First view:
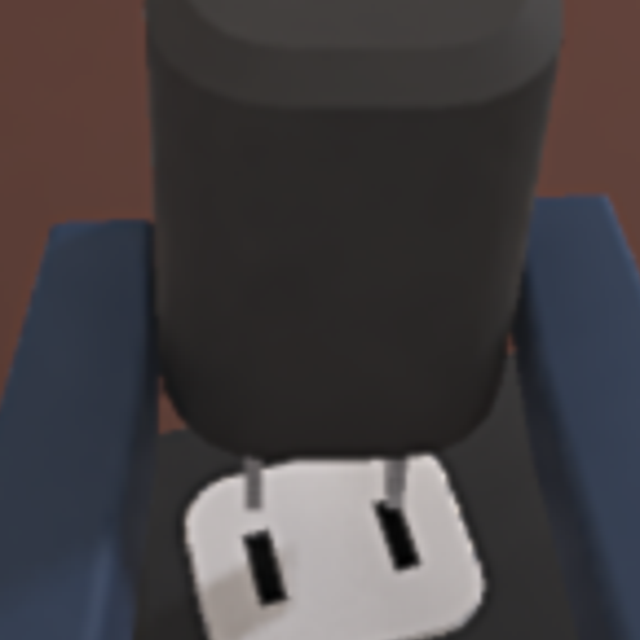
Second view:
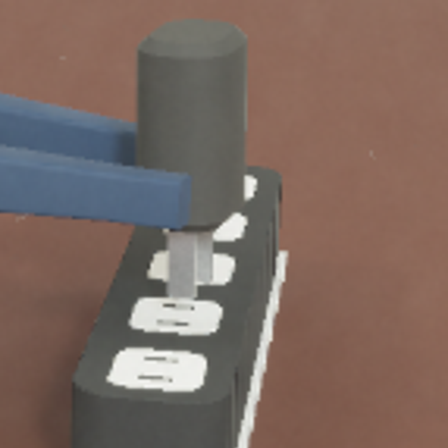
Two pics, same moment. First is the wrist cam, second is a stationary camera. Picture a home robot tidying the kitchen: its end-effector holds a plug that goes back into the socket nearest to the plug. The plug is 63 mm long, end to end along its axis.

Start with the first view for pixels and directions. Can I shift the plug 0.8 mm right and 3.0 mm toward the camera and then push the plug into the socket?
Not yet. Swing the plug's upper end 2° left, pivoting on its leading end. Twist it 13° counterclockwise, as seen from its upper end. Then make that move, and guide it straight in.

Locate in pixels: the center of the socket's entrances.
[331, 550]

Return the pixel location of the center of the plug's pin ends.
[322, 481]

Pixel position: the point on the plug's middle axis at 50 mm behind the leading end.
[347, 96]

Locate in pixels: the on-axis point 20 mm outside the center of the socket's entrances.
[330, 420]

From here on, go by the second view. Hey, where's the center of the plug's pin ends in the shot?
[190, 289]

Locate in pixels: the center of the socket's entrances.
[175, 314]

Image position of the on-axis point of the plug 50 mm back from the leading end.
[192, 85]

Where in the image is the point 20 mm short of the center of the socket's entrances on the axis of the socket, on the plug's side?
[179, 234]

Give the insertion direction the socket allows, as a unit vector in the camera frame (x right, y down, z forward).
[0.00, 0.96, 0.27]

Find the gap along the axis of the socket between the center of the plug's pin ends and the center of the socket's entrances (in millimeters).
6.5 mm

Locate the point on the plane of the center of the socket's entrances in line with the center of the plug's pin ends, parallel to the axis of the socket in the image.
[189, 315]

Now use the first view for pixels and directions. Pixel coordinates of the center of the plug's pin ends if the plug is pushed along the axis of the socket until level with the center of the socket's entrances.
[323, 521]

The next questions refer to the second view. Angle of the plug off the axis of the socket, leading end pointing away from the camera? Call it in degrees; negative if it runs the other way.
2

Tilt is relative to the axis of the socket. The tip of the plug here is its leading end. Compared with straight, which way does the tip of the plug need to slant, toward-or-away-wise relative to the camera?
Toward the camera
